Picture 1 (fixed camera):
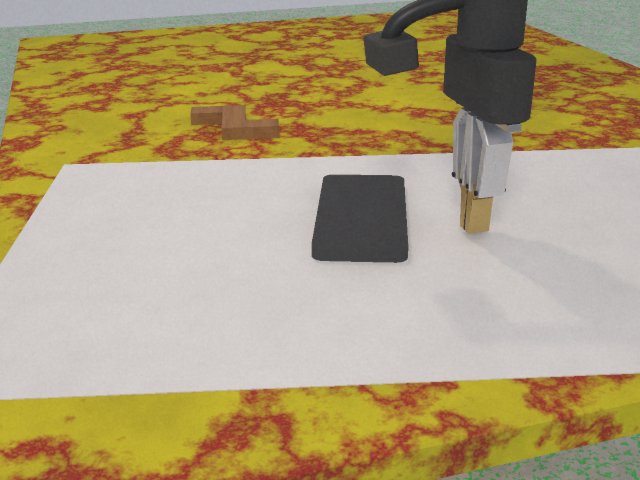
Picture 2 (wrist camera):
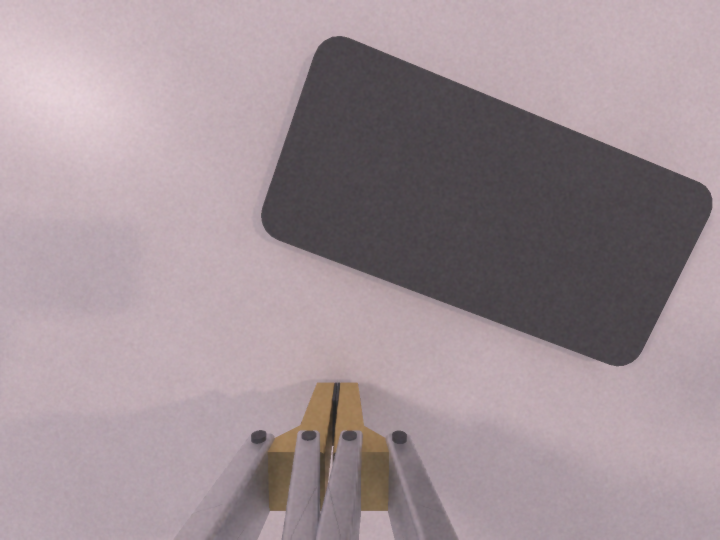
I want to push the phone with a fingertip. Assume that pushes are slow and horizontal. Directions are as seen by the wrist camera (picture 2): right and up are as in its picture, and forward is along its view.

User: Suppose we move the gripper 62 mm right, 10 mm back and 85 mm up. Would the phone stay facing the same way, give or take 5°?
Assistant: Yes.

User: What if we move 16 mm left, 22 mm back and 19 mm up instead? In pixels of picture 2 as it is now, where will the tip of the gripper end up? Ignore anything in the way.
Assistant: [288, 375]

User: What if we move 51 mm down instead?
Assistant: [337, 524]

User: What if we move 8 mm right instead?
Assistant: [355, 403]

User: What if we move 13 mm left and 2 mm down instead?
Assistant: [307, 407]
